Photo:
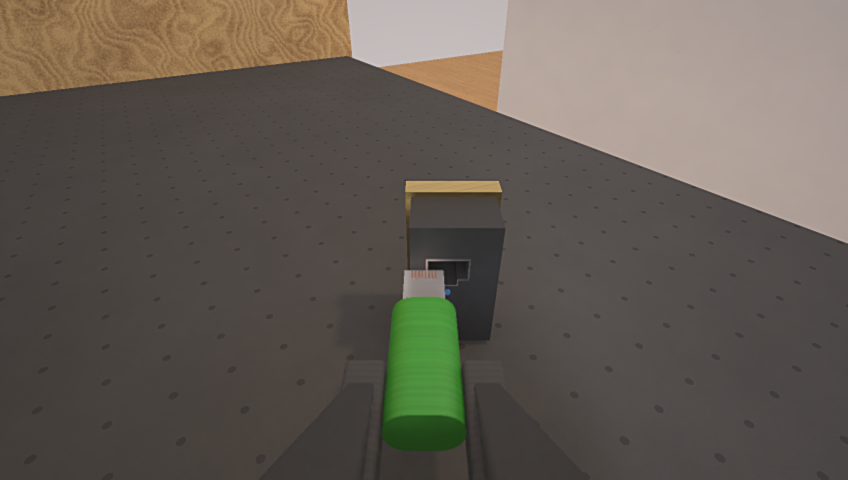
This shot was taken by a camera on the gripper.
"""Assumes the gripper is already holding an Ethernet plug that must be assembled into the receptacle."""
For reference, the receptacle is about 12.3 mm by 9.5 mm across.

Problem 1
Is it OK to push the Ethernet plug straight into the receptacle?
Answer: No. Shift the Ethernet plug 7 mm right and 3 mm towards the camera. Then slide it straight in.
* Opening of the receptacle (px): (448, 270)
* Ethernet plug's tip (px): (423, 278)
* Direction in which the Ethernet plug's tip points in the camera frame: [0.00, -0.57, 0.82]
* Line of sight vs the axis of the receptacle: 39°
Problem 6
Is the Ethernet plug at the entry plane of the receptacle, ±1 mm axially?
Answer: Yes
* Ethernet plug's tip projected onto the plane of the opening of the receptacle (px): (423, 278)
